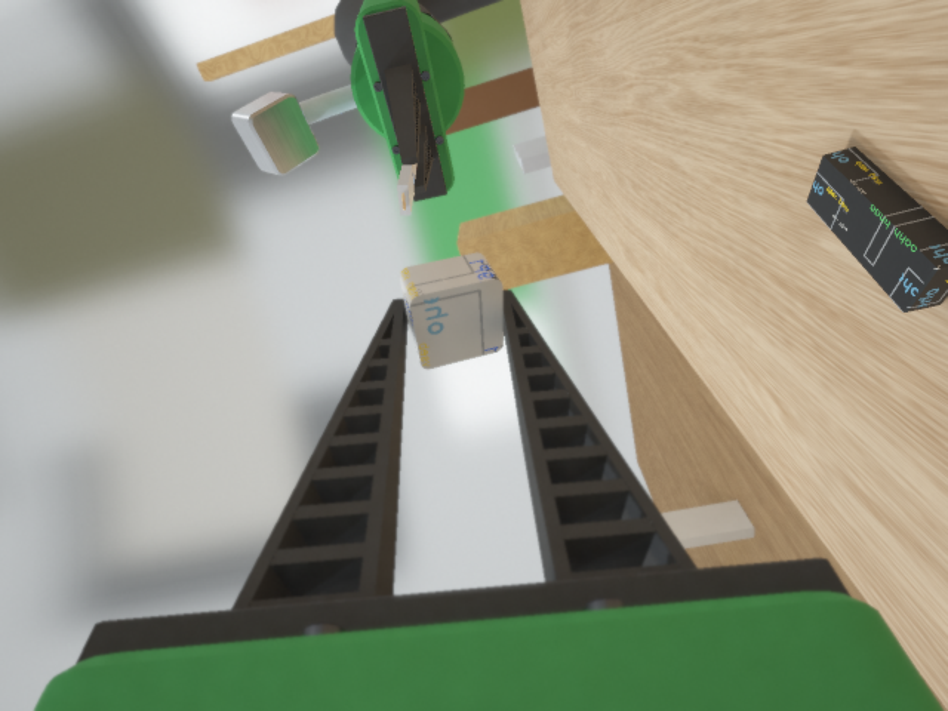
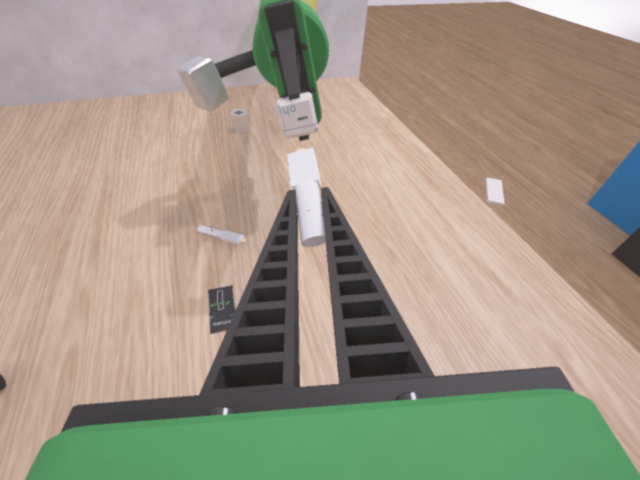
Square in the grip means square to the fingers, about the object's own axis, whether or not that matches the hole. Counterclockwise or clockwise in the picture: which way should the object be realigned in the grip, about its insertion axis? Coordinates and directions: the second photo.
clockwise
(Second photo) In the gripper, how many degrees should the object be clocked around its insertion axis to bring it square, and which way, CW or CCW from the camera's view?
9° CW
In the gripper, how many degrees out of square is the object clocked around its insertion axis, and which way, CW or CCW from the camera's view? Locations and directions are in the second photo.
9° CCW
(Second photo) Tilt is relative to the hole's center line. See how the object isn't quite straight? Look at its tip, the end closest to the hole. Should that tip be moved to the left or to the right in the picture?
Right
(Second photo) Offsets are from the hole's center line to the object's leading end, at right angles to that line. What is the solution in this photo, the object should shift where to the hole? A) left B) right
B
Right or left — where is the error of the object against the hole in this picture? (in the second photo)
Left
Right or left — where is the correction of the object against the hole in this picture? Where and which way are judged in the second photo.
Right
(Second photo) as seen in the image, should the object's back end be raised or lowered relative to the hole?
it should be raised.
